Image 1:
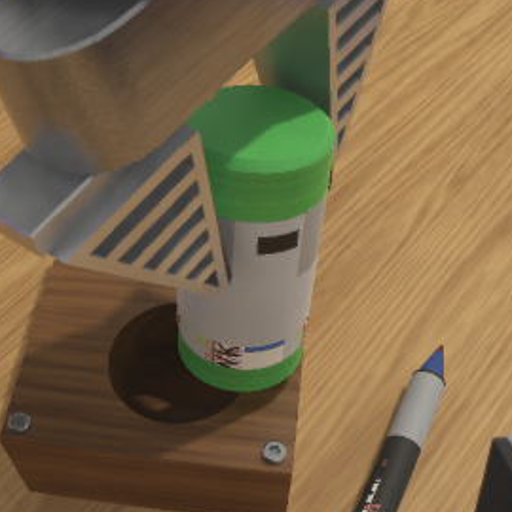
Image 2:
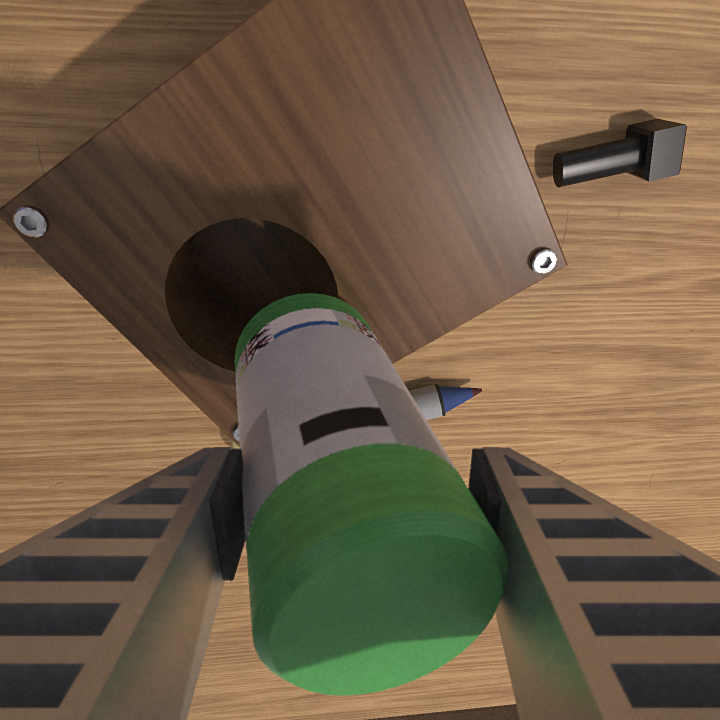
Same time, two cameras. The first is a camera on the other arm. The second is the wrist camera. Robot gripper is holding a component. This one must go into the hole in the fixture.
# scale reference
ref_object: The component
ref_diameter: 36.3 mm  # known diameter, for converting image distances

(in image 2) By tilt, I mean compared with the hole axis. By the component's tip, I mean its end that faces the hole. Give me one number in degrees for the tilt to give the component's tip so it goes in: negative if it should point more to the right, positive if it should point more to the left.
-8°

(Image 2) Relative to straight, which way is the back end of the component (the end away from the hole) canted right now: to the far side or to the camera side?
Camera side

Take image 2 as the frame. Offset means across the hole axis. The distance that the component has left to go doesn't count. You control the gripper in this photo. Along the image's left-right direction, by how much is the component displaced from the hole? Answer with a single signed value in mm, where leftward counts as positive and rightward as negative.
-14 mm

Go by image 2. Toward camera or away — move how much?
11 mm toward the camera.

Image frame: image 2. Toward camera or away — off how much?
11 mm away from the camera.

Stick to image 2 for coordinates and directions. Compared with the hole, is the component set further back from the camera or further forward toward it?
Further back
